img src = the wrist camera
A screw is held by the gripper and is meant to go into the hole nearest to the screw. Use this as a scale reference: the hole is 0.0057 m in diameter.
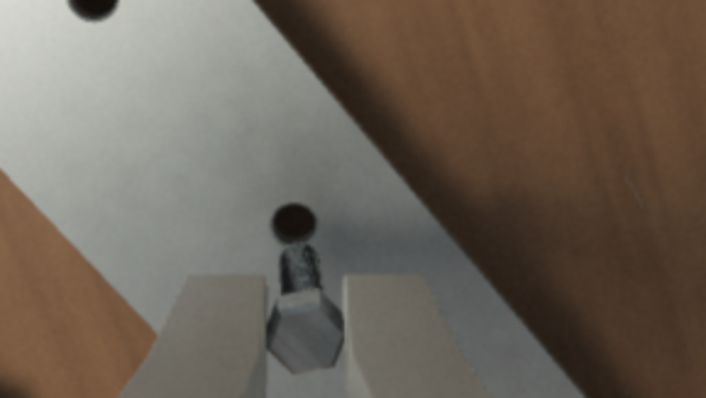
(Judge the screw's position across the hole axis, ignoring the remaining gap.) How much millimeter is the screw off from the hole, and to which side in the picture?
1 mm to the right
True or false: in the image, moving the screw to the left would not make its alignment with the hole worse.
True
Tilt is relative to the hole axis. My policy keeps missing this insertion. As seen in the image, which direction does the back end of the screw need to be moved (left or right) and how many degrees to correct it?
Left, 2 degrees
